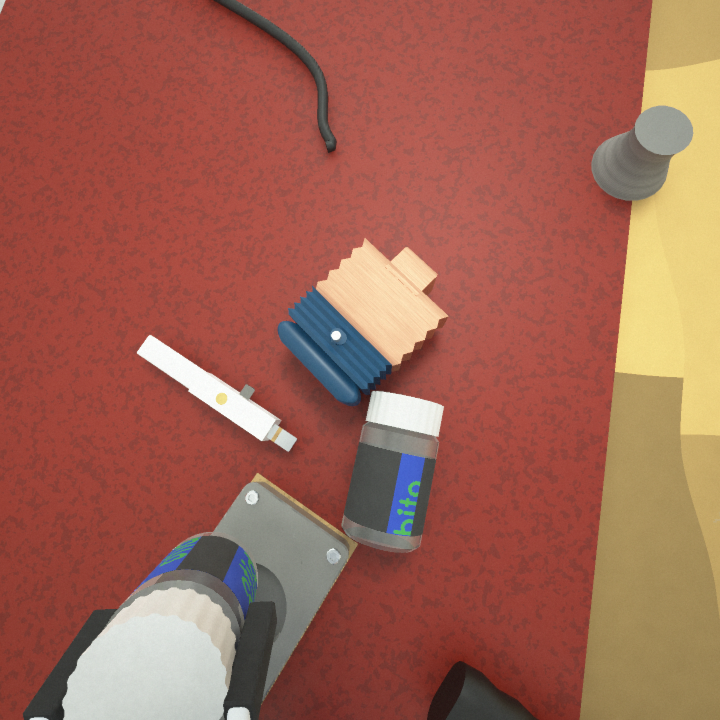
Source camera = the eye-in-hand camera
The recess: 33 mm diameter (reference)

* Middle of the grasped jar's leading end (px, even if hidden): (209, 580)
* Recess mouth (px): (242, 609)
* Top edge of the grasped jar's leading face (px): (212, 536)
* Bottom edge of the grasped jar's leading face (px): (206, 624)
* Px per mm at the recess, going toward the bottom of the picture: 3.0
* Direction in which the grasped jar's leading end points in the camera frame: [-0.15, 0.13, 0.98]
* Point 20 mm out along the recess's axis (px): (225, 630)
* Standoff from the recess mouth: 26.2 mm
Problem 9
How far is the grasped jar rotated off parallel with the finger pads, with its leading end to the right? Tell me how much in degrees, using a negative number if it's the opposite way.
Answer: -8
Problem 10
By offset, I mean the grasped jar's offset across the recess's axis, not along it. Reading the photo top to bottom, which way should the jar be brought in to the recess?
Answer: Toward the bottom
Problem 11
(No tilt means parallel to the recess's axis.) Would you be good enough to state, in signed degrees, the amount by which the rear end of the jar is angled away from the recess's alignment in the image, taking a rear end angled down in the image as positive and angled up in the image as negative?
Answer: +7°
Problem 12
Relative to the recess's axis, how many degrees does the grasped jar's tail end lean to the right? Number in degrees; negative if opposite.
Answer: +9
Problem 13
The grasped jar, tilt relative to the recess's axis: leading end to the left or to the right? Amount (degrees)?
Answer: Left, 9°
